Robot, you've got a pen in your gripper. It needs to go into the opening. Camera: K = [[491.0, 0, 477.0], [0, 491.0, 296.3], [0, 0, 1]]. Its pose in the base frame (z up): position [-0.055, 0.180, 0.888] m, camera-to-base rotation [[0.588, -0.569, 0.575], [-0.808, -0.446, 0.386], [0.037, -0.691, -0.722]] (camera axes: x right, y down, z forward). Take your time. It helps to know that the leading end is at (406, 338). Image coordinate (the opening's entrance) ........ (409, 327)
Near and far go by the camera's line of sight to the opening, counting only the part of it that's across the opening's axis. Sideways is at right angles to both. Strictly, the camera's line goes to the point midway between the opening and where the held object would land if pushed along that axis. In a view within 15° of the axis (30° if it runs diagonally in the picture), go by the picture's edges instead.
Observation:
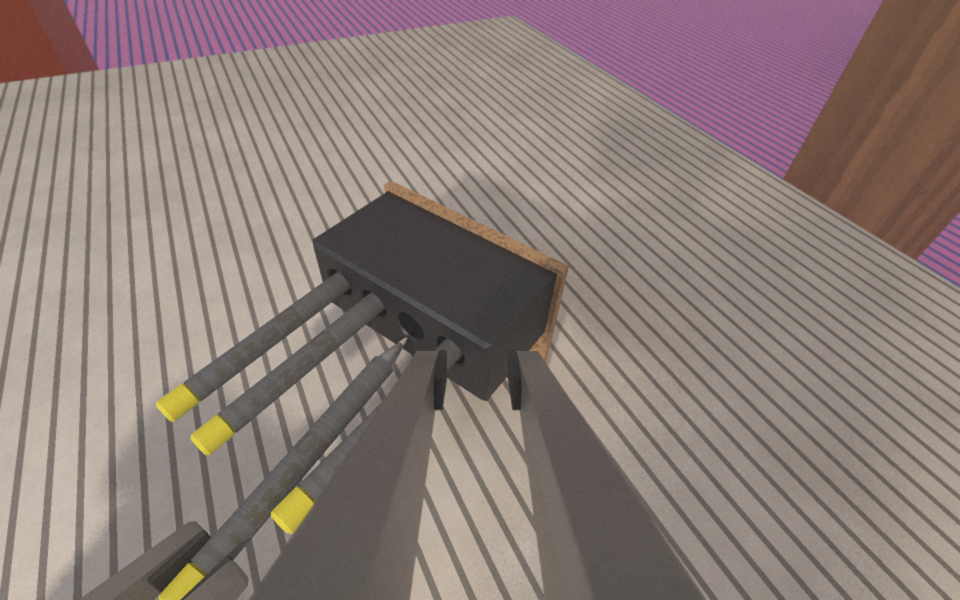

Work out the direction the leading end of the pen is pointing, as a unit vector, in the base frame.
[0.99, 0.11, 0.00]
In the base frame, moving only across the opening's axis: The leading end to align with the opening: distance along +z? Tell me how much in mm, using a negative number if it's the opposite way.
+1.6
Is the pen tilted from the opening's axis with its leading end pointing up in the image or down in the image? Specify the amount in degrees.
Up, 5.5 deg
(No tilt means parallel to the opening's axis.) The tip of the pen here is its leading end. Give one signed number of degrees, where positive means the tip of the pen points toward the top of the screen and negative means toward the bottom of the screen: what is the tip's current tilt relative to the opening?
5.5
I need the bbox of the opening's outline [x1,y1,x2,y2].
[397, 313, 422, 340]
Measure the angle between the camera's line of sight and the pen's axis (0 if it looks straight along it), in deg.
61.2 deg
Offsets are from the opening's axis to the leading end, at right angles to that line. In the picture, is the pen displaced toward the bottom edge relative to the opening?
Yes
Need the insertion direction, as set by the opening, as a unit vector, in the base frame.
[1.00, 0.00, 0.00]
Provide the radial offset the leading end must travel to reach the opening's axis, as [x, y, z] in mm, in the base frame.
[0.0, 2.0, 1.6]
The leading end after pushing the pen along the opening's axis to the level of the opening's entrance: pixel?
(413, 331)
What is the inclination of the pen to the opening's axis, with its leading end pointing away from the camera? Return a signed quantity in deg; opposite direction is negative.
+3.2
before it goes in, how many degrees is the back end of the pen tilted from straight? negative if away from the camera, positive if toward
+3.2°
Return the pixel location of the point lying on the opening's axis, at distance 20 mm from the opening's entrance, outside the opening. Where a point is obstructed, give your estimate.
(377, 356)
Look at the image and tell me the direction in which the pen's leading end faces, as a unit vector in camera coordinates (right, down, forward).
[0.49, -0.62, 0.61]
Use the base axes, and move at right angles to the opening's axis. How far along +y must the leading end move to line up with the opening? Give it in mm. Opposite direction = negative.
+2.0
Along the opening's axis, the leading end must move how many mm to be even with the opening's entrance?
4.7 mm
